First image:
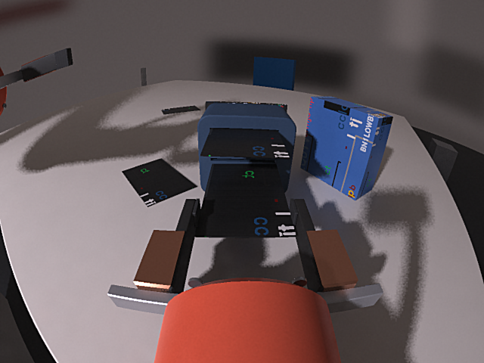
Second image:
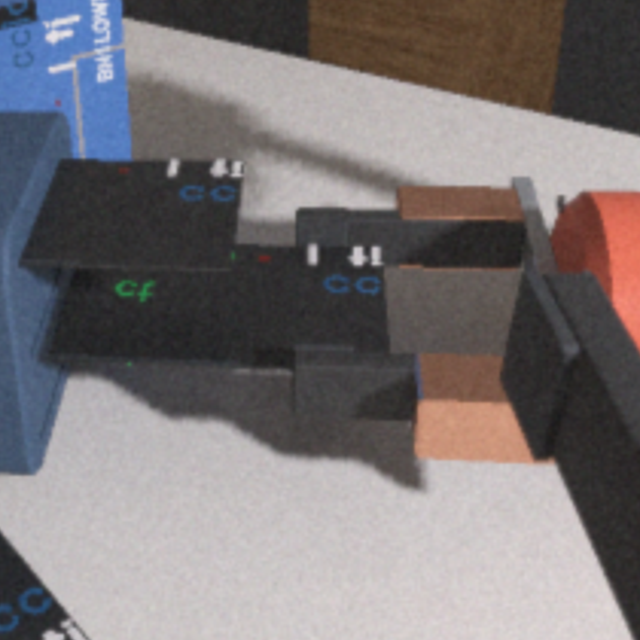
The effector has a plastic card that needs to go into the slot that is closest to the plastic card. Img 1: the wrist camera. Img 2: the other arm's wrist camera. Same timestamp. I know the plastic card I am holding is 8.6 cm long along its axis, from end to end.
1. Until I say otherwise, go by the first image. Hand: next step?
Move the plastic card 0.9 mm left and 1.5 mm to the near side. Then guide it straight in.
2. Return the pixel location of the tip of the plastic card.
x=244, y=163
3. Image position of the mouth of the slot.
x=243, y=160
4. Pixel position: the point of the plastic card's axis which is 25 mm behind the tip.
x=244, y=178
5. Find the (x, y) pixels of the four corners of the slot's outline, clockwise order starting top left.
x=210, y=158, x=275, y=160, x=275, y=162, x=210, y=160
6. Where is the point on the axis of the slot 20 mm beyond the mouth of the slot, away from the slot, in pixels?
x=243, y=171
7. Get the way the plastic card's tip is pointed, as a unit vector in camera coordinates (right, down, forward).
[0.00, -0.51, 0.86]
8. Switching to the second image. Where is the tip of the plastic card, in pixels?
x=66, y=296
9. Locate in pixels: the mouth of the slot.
x=51, y=294
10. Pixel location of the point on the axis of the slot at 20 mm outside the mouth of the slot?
x=123, y=296
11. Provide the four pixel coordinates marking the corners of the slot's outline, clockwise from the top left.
x=69, y=236, x=70, y=244, x=30, y=360, x=29, y=352
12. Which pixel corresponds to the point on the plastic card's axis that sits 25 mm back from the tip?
x=156, y=299
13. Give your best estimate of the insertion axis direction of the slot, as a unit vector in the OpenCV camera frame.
[-0.99, -0.01, 0.16]
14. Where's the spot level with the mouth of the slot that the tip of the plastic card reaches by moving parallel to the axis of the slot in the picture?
x=52, y=296
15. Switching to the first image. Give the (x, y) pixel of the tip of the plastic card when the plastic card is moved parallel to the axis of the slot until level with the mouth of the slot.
x=244, y=161
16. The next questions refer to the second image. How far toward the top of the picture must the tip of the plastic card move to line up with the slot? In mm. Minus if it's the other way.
0.6
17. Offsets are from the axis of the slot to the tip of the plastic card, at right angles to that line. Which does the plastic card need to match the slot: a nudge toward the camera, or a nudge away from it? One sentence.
It needs a nudge toward the camera.
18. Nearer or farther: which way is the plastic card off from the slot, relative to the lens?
Farther
